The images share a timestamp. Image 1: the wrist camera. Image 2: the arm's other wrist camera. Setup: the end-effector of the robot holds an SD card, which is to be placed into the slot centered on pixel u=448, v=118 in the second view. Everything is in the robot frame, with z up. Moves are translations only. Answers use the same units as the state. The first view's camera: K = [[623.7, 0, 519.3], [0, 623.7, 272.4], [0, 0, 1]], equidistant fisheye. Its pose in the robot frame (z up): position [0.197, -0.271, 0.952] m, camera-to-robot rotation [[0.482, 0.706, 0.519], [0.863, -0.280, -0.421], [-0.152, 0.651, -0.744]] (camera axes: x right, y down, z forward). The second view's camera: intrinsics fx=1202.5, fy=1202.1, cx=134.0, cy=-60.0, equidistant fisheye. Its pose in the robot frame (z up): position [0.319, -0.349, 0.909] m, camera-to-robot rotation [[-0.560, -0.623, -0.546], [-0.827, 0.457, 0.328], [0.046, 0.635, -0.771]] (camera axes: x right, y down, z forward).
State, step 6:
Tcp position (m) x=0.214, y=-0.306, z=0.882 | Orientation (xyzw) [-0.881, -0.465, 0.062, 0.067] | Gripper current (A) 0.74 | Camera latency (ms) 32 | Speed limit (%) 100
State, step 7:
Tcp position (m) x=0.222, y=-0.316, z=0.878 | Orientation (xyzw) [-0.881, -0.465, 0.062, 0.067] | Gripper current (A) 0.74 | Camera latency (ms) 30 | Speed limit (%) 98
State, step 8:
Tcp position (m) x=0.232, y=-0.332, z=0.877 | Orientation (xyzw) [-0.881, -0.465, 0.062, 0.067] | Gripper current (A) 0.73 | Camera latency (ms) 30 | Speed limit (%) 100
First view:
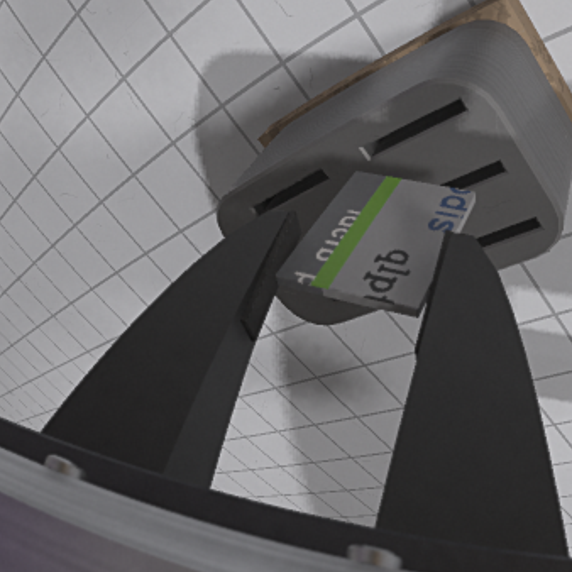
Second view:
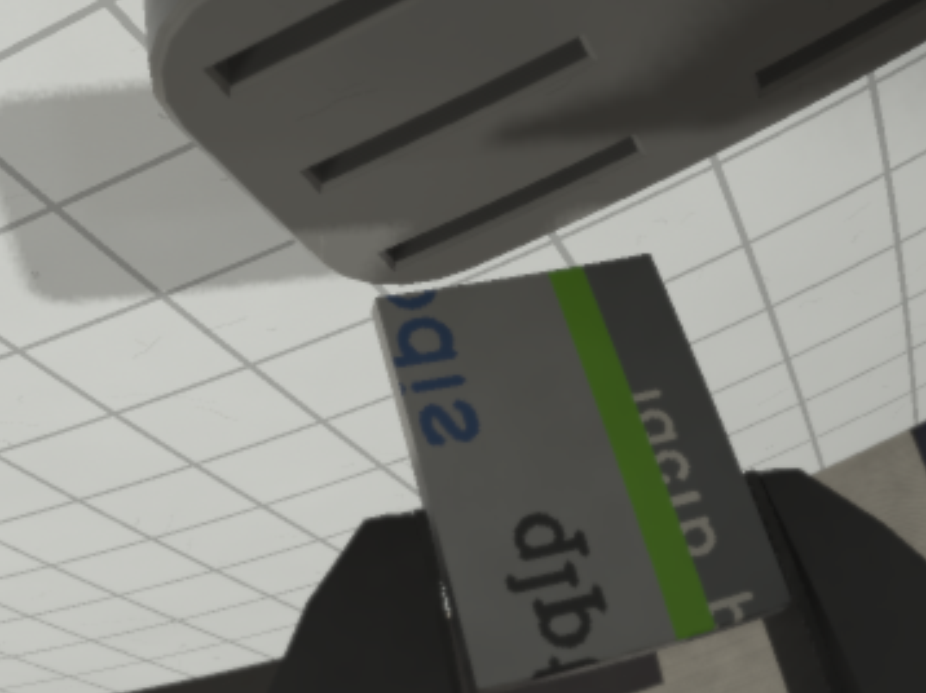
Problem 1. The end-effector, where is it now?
x=0.232, y=-0.332, z=0.877
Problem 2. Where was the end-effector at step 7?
x=0.222, y=-0.316, z=0.878
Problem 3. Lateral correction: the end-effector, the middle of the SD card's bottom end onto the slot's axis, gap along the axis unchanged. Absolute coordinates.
x=0.241, y=-0.332, z=0.877
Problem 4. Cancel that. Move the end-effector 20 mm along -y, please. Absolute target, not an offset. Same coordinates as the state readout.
x=0.232, y=-0.352, z=0.877
